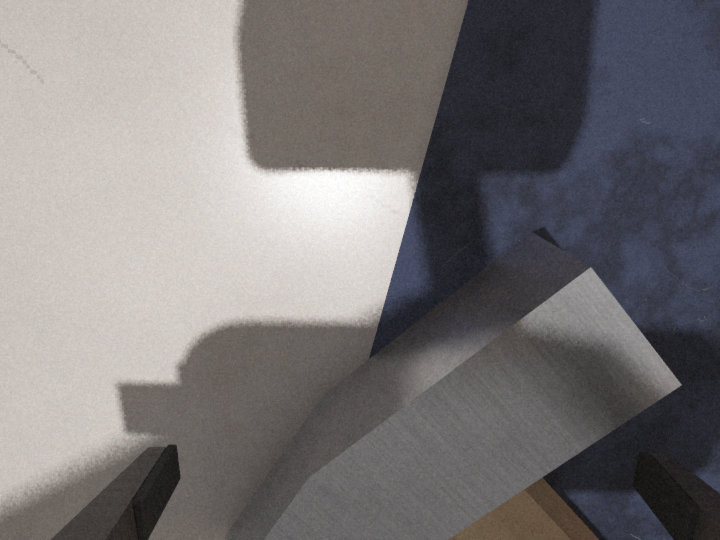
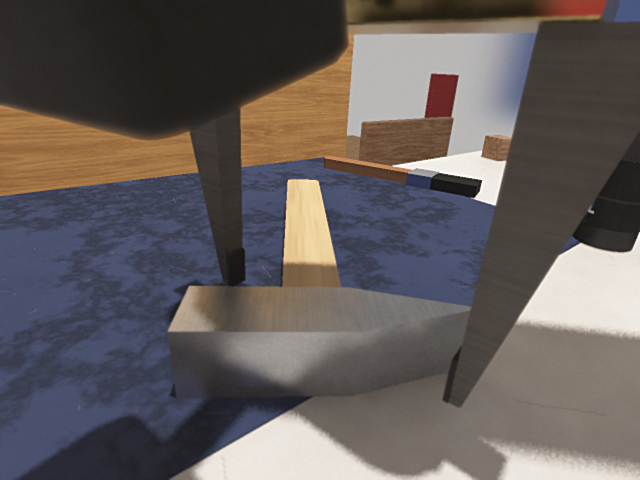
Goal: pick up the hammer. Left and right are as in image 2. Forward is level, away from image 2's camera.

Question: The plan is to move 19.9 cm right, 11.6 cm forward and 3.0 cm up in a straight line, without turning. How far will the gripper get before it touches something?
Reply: About 2.1 cm
